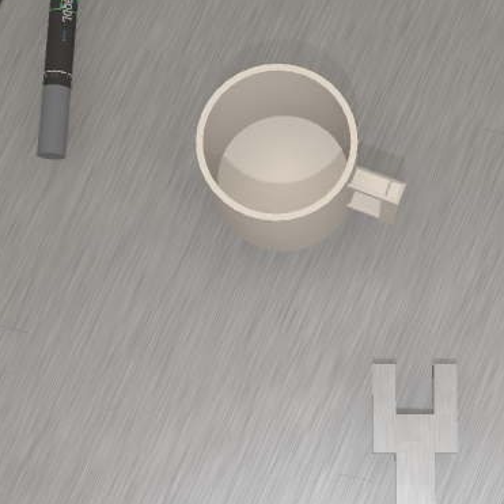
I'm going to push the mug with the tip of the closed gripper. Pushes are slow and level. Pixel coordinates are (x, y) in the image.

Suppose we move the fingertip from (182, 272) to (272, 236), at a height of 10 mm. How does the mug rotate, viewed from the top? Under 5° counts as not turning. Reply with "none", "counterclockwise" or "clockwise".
counterclockwise

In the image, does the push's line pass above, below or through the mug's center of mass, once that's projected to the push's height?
Below it

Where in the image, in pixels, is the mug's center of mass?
(291, 169)

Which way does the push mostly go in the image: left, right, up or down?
right
